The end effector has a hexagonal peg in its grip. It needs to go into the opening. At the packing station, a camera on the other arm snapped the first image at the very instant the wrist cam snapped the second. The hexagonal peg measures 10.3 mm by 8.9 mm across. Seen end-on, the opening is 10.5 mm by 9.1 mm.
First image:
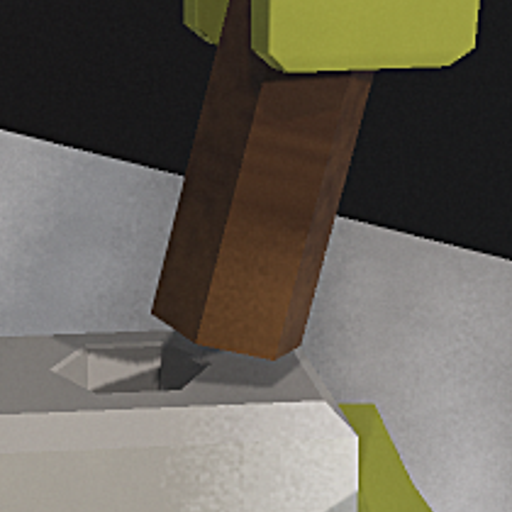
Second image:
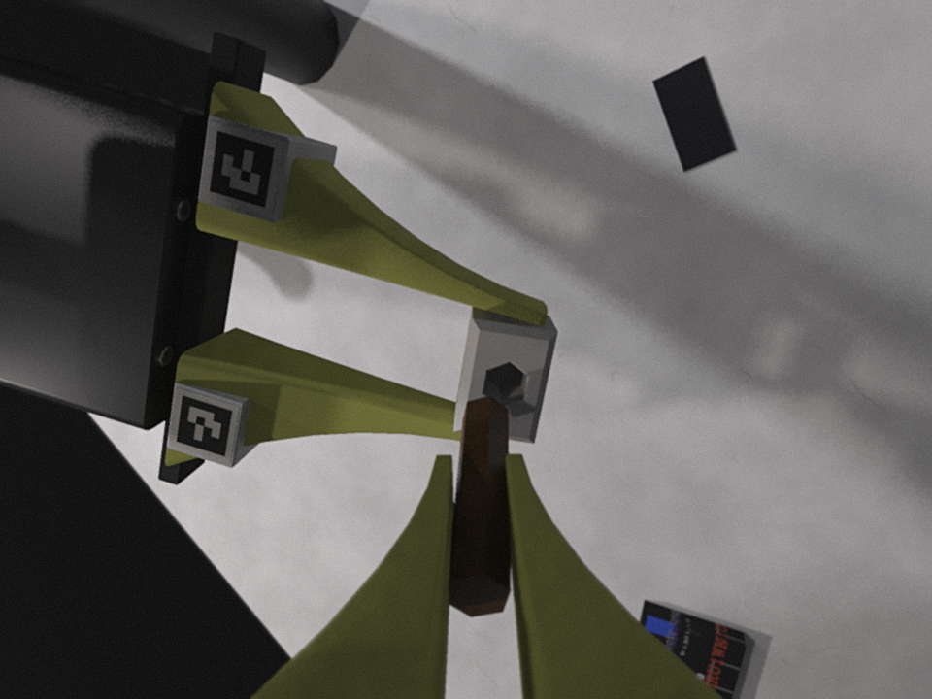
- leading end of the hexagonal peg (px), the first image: [225, 329]
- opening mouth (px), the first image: [130, 366]
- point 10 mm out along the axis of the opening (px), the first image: [129, 224]
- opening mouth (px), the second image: [506, 385]
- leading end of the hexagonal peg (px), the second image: [485, 414]
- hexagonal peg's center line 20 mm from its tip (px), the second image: [482, 481]
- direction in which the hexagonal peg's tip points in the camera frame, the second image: [0.05, -0.51, 0.86]
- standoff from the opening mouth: 3.6 mm
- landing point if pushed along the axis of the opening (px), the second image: [484, 408]
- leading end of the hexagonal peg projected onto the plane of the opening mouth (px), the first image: [225, 381]
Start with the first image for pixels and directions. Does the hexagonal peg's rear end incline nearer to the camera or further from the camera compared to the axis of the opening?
further
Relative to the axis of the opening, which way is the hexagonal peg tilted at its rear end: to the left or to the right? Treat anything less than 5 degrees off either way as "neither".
right
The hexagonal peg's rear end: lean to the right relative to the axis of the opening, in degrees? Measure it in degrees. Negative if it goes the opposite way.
14
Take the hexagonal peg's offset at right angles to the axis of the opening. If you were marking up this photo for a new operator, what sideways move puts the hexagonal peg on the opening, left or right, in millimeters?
Left, 6.4 mm
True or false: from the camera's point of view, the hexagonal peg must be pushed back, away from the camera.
True
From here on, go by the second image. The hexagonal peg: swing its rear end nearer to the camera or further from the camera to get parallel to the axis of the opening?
nearer
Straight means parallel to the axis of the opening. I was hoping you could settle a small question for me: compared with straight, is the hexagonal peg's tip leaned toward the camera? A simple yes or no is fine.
Yes
